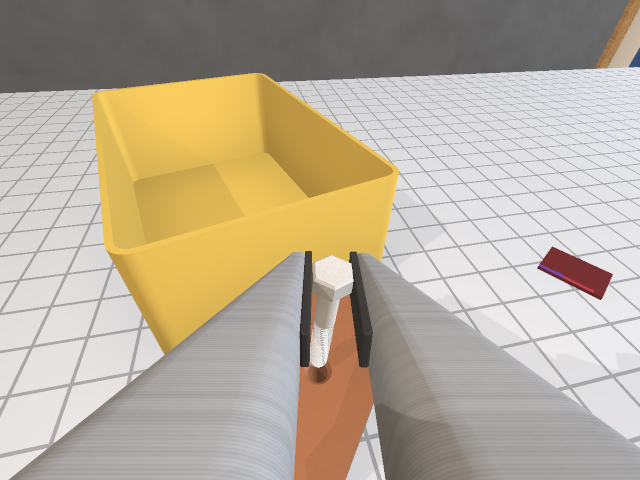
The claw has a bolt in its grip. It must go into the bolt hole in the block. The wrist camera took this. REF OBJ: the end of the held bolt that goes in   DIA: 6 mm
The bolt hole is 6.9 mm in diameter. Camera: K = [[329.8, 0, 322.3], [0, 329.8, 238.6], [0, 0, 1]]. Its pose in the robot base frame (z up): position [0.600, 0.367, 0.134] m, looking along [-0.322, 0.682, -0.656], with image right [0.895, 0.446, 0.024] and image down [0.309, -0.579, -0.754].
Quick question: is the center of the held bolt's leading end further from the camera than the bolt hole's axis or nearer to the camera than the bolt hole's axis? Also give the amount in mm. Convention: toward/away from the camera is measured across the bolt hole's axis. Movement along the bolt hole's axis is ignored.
further, 0.1 mm
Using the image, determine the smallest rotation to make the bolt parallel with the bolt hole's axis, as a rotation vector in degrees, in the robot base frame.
[-1, -5, 0]
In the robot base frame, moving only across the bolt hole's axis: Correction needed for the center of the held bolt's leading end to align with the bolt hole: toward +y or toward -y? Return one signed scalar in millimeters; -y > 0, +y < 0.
0.1
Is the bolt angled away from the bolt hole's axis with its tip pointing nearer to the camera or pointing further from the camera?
further
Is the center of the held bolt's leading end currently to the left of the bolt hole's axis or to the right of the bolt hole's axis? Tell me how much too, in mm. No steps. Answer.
0.0 mm
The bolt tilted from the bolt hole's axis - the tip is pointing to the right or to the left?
left
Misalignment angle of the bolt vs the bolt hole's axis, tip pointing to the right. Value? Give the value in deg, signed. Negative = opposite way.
-4
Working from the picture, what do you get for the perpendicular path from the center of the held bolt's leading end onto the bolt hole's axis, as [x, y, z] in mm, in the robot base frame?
[0.1, -0.1, 0.0]
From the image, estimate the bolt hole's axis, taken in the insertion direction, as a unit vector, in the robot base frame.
[0.00, 0.00, -1.00]
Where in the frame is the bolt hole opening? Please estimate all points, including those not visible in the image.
[317, 370]
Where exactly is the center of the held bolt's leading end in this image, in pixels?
[317, 358]
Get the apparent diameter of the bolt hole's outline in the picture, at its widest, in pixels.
21 px
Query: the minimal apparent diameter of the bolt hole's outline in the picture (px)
20 px
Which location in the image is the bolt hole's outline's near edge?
[317, 380]
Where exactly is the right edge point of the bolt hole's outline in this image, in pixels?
[327, 370]
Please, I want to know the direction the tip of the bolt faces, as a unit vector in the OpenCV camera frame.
[-0.09, 0.72, 0.69]
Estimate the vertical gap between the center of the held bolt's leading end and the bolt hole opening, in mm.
7.3 mm
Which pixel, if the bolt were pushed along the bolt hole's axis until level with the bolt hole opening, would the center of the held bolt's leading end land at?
[317, 370]
